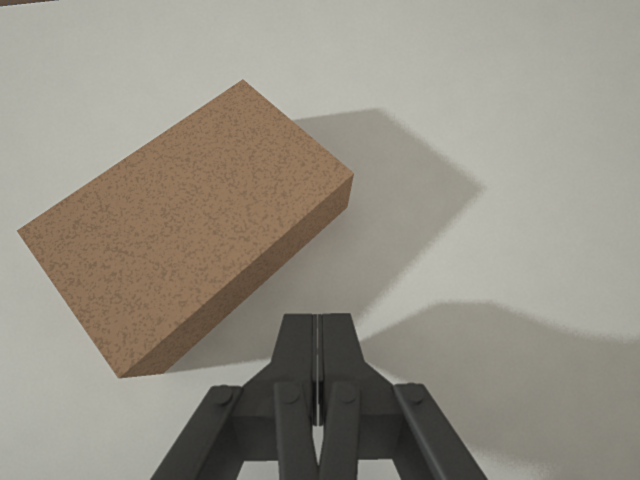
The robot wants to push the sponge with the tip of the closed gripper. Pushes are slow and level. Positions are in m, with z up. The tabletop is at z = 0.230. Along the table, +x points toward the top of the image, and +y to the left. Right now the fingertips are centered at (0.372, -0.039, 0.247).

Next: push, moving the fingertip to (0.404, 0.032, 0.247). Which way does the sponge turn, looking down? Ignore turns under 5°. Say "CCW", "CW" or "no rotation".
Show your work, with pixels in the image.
The push goes from (317, 336) to (120, 242).
In the image, it goes mostly left.
The center of mass is at (205, 217). Projected to the push's height, it's at (202, 213).
The push's line passes below the center of mass.
Pushing left, below the center of mass, turns it clockwise.
Answer: CW
